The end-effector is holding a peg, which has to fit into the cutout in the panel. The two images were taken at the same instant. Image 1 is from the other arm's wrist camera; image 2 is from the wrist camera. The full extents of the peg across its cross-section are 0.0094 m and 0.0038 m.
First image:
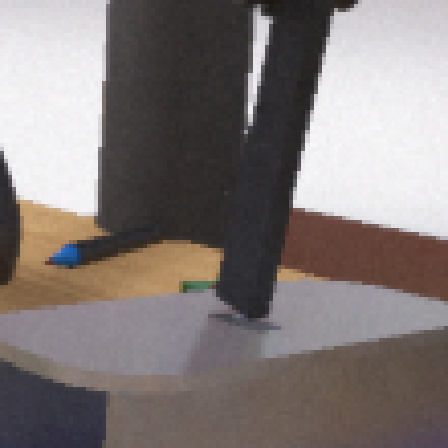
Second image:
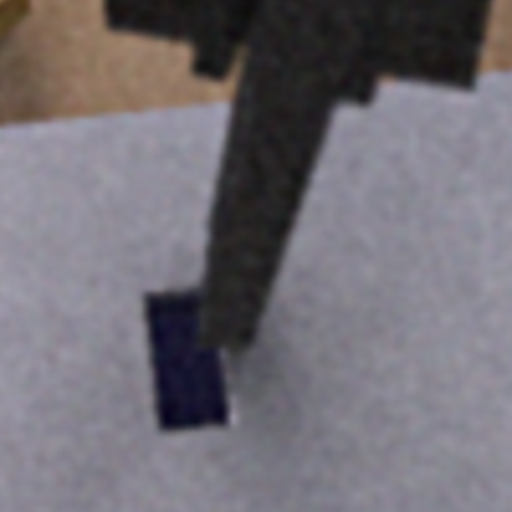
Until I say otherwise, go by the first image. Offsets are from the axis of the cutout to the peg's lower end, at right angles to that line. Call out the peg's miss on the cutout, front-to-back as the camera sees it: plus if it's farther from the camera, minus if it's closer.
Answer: +5.8 mm

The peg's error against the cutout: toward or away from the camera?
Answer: Away
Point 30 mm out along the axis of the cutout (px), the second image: x=185, y=182
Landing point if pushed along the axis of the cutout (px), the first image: x=239, y=313
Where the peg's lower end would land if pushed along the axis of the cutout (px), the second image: x=228, y=291
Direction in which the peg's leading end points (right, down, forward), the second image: [0.04, 0.21, 0.98]
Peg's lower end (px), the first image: x=240, y=308
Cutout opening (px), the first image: x=246, y=321
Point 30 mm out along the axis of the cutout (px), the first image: x=262, y=117
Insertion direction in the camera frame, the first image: [-0.08, 0.99, 0.12]
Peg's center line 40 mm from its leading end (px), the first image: x=295, y=47
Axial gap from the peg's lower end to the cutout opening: 0.8 mm

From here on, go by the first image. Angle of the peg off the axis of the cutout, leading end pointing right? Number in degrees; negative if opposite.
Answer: -7

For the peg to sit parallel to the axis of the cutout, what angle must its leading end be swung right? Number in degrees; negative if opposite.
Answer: +7
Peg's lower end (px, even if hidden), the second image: x=228, y=287
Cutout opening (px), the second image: x=187, y=357

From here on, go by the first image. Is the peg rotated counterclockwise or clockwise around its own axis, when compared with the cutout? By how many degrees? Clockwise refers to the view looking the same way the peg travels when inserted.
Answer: Clockwise, 11°
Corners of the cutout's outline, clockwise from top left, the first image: x=208, y=316, x=232, y=312, x=284, y=327, x=260, y=331

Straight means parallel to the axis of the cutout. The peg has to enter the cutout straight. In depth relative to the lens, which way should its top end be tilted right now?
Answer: Away from the lens

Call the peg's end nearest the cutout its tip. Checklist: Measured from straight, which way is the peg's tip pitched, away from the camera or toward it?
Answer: The tip is pitched 4° away from the camera.
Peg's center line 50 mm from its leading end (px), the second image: x=296, y=35
